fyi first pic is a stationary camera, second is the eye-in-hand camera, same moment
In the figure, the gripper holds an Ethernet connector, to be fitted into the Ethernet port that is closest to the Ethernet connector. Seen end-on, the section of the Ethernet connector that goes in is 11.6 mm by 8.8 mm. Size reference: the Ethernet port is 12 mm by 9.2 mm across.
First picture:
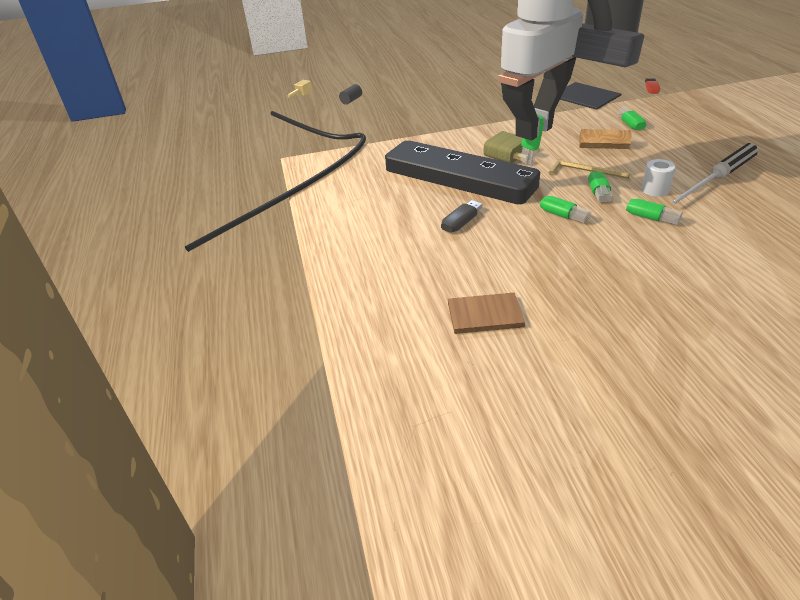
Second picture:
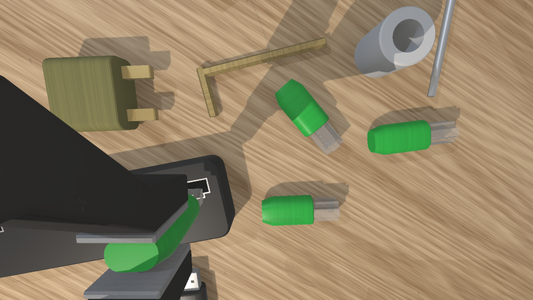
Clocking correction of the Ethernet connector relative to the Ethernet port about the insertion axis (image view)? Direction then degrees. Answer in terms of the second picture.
CCW 11.0 deg
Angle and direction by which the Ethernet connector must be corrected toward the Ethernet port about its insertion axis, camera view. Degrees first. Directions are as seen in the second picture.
11.0° counterclockwise
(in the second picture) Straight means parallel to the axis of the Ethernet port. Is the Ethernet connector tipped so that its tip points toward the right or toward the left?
Its tip points toward the left.
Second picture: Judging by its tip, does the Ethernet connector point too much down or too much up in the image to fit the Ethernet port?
down
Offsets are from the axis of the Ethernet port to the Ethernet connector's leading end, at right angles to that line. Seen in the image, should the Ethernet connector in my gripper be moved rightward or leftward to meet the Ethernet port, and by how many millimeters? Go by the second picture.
Leftward, 1.6 mm
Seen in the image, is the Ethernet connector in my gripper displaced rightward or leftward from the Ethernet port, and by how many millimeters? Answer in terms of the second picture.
Rightward, 1.6 mm
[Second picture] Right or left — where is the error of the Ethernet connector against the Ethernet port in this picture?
Right
